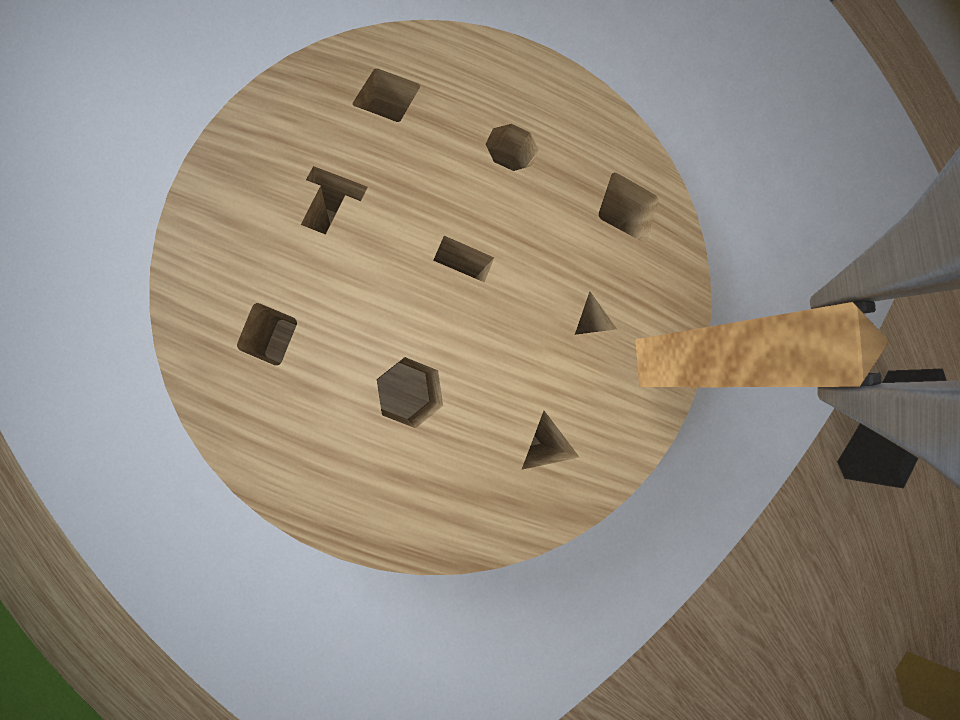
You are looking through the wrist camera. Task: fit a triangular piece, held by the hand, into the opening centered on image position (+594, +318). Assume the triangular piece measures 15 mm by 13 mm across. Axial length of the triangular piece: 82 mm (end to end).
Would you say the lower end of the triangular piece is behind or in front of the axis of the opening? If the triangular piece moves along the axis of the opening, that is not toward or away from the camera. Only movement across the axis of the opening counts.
behind

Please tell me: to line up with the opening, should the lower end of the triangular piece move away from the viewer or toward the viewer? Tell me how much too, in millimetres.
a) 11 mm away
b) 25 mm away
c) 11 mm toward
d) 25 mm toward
c

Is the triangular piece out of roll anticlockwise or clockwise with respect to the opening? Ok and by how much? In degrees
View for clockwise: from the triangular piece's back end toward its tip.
26° anticlockwise

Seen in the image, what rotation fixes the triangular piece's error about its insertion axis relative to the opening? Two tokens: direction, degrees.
clockwise 26

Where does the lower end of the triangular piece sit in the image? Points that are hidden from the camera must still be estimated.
(647, 362)

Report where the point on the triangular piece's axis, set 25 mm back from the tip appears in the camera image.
(695, 358)

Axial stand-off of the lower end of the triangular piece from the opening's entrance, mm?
11 mm

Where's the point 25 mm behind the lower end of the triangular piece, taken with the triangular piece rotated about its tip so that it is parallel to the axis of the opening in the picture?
(695, 358)

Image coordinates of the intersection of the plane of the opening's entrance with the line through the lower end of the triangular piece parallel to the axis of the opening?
(630, 363)
